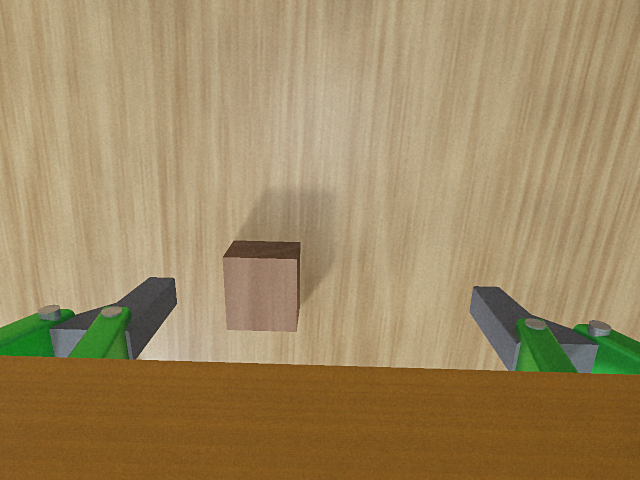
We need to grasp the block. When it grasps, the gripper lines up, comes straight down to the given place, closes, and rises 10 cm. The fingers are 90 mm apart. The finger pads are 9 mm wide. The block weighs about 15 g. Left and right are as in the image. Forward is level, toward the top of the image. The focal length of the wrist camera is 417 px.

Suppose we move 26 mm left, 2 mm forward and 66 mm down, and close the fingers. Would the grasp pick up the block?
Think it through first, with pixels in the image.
Open fingertips: (168, 223) and (366, 228)
Their height above the table: 8 mm
Way in: clear.
Between the pads: nothing. They close 5 mm to the side of it.
Answer: No
